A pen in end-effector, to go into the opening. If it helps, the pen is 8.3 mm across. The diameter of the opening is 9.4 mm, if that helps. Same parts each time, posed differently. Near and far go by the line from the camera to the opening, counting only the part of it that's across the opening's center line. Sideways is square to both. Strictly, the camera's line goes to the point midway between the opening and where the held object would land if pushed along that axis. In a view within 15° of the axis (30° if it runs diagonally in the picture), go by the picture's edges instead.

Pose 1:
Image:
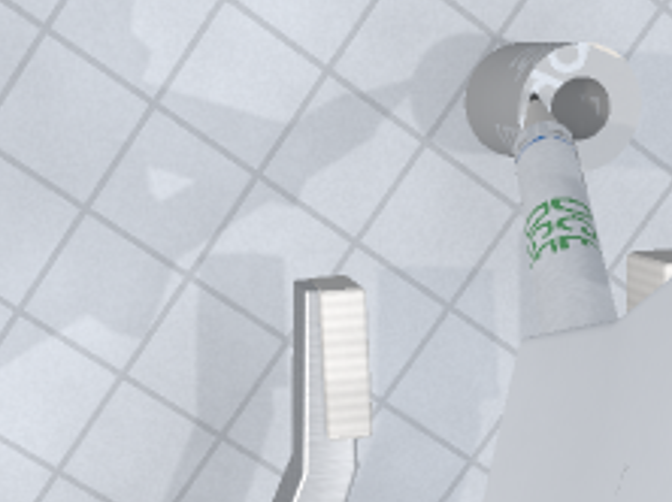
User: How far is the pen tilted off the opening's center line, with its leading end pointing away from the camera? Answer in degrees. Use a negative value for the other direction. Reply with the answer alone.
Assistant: 10
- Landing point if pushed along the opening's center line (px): [530, 94]

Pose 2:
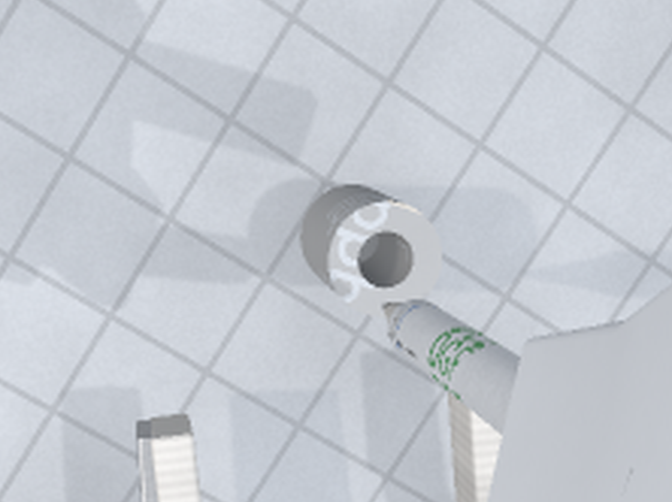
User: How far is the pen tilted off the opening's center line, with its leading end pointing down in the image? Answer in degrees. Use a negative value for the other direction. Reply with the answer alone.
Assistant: 1
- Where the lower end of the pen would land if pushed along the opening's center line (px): [372, 295]

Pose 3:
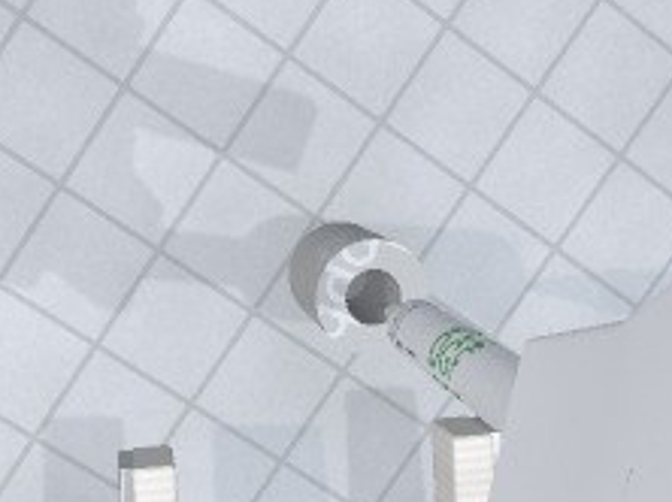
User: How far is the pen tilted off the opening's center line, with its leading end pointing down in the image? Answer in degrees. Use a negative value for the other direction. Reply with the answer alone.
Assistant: 0
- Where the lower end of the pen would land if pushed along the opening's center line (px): [373, 297]

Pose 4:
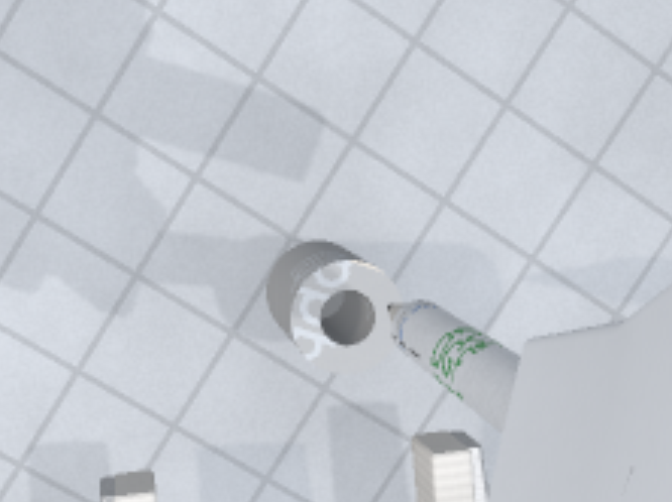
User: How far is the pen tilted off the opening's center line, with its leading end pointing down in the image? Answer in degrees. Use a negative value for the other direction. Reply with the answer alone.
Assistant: 0
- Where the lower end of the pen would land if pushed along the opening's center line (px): [376, 297]

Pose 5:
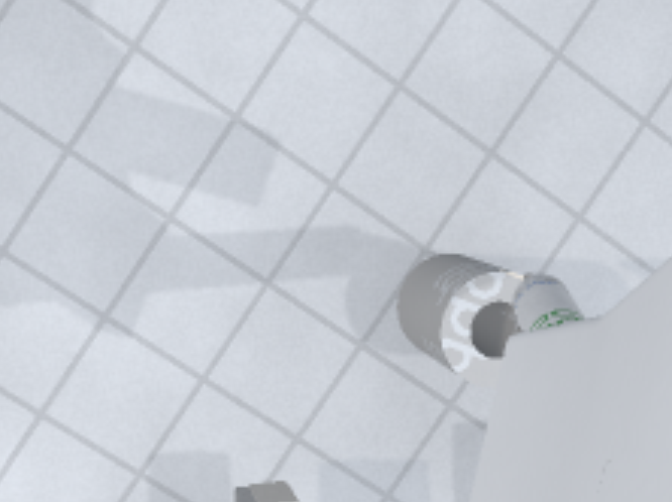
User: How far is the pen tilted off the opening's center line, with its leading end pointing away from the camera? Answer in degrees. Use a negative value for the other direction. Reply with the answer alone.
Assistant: 11
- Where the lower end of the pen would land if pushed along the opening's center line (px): [519, 272]

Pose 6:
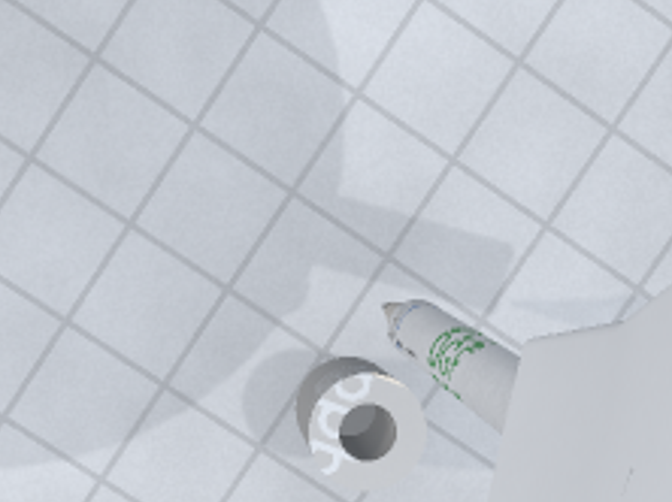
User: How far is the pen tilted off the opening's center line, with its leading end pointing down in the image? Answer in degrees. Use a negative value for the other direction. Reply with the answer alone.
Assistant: -6
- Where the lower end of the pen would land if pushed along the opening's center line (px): [384, 305]

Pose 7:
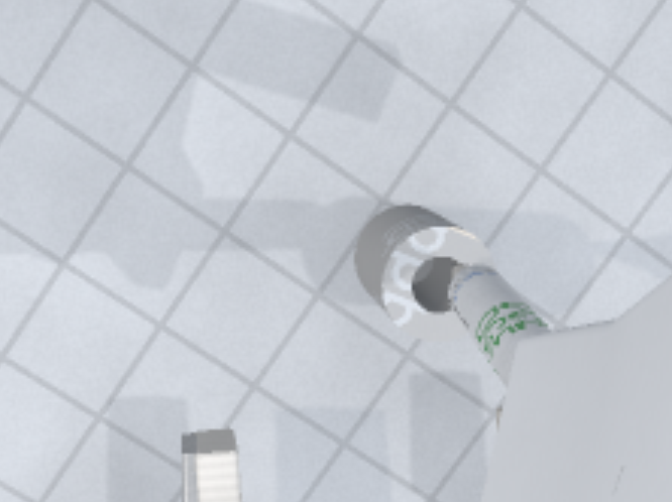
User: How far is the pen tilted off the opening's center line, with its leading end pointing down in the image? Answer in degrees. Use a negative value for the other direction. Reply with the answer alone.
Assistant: -2
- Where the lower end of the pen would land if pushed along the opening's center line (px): [446, 258]

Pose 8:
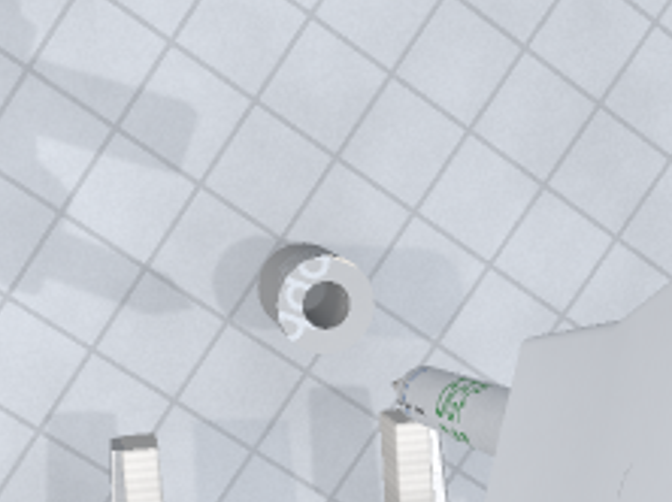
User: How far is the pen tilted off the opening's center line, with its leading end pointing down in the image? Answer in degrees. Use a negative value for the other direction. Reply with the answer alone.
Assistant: 7
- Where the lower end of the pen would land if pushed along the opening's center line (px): [338, 337]
